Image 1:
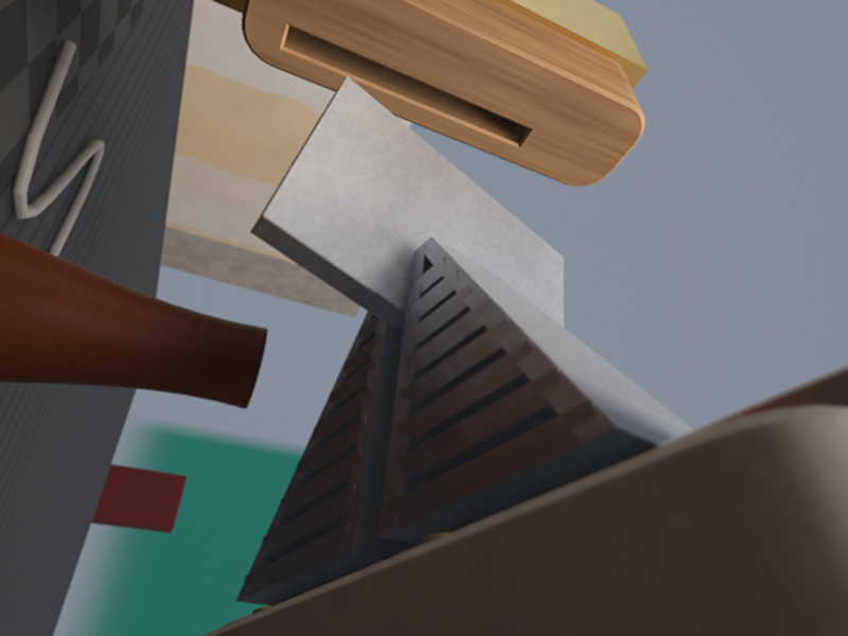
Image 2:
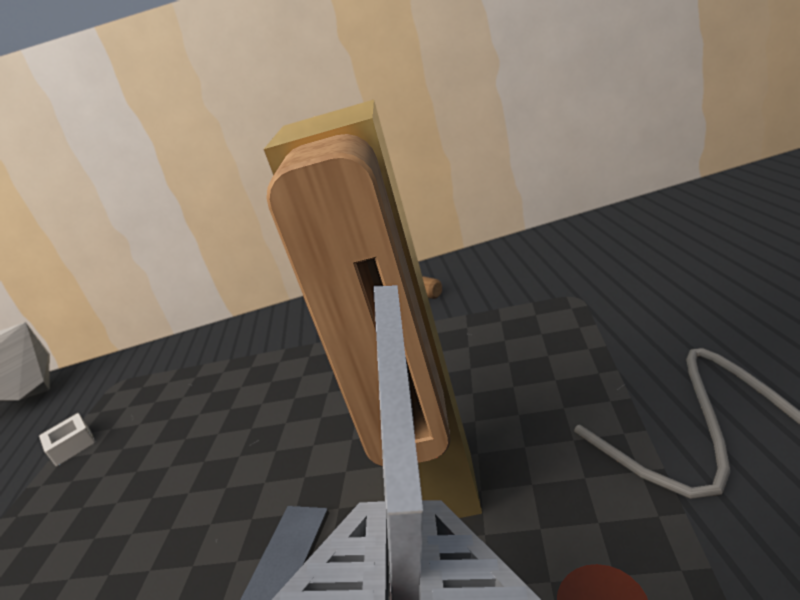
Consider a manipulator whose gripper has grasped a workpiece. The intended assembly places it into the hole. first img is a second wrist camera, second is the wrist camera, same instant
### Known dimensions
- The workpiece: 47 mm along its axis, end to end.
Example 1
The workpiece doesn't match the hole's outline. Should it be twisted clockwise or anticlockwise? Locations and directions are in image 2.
anticlockwise
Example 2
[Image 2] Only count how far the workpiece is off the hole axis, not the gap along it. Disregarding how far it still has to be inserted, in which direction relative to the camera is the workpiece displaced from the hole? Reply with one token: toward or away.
toward
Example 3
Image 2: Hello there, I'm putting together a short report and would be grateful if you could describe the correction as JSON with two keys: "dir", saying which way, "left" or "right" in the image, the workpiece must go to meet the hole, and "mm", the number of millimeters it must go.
{"dir": "right", "mm": 2}
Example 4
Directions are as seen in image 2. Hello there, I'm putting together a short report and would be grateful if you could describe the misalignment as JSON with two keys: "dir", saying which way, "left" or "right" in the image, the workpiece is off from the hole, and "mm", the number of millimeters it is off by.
{"dir": "left", "mm": 2}
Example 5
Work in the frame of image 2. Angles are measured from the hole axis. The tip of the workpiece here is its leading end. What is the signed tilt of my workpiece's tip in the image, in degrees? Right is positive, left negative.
-2°
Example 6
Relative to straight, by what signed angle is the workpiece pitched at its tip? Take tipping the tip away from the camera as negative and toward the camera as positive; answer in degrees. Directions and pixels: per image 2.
+11°
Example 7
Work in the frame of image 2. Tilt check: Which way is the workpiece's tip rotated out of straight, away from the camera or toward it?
The tip is rotated 11° toward the camera.
